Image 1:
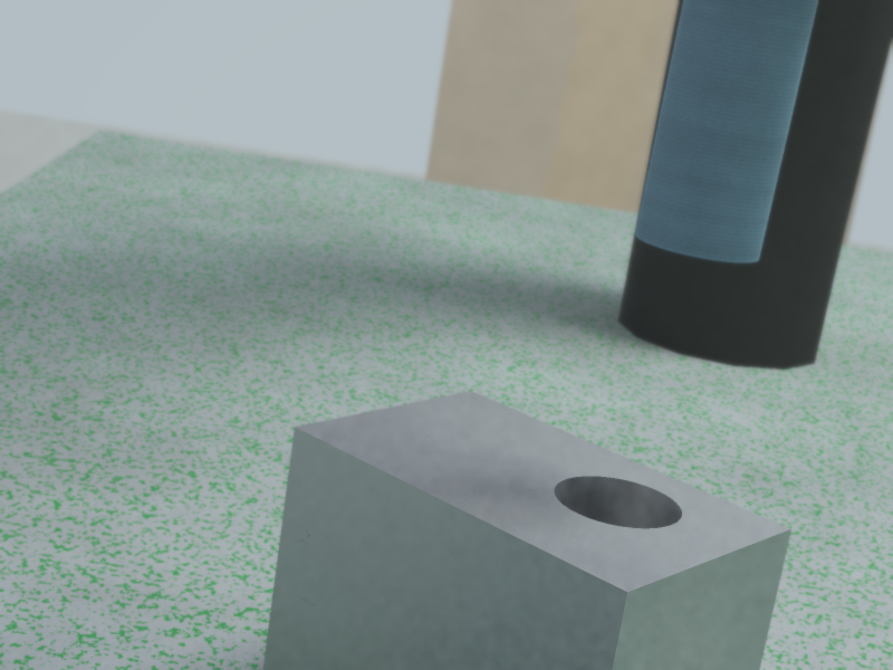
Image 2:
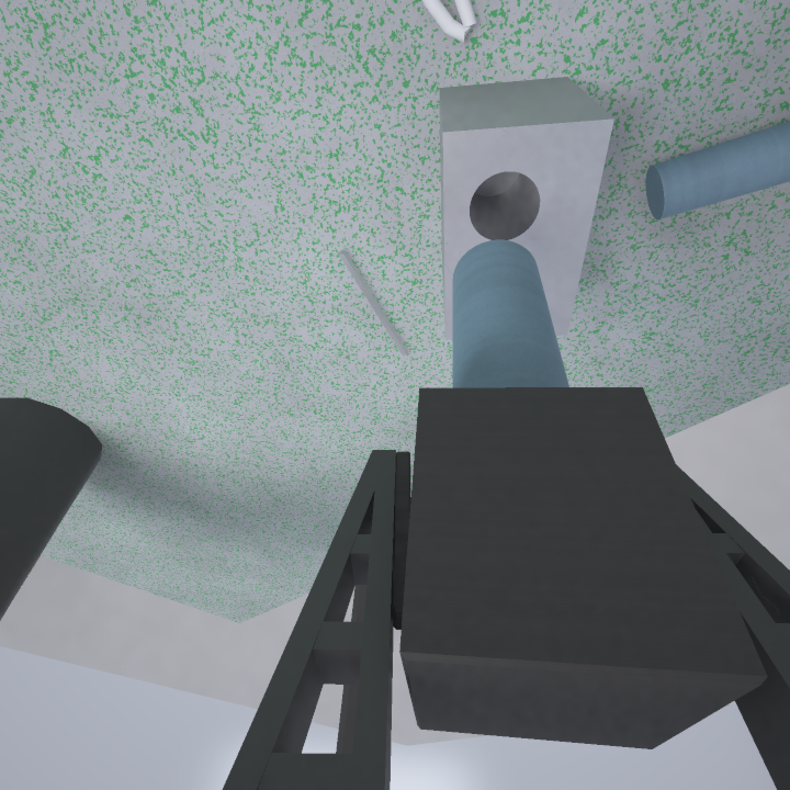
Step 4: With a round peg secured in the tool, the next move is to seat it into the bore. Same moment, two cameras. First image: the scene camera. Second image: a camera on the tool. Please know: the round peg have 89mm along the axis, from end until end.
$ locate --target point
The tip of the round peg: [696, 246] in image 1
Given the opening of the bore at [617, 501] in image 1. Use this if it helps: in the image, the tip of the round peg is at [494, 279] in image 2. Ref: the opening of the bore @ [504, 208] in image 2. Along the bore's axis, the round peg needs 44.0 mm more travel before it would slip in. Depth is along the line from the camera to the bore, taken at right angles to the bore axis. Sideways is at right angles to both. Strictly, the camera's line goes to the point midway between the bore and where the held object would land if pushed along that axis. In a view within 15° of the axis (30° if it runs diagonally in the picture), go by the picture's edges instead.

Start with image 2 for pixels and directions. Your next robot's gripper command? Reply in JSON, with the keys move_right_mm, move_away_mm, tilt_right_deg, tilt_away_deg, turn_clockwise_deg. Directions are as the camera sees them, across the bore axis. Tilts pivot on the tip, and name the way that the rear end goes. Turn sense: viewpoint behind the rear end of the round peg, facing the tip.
{"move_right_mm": 7.0, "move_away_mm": 2.8, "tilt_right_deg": 2, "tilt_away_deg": 1, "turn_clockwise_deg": 0}
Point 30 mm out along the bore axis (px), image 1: [650, 331]
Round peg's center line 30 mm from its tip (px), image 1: [736, 63]
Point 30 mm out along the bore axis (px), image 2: [517, 253]
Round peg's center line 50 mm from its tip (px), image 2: [514, 434]
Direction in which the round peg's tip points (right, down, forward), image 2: [0.09, -0.70, 0.71]
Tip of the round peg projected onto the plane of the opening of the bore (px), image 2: [480, 207]
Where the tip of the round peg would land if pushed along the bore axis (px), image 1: [647, 494]

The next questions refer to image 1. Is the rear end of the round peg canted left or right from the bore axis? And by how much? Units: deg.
Right, 1.1°

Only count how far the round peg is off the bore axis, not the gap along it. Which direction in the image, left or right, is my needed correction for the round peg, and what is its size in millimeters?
Left, 4.6 mm

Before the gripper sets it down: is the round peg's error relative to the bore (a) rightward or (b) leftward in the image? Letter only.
a
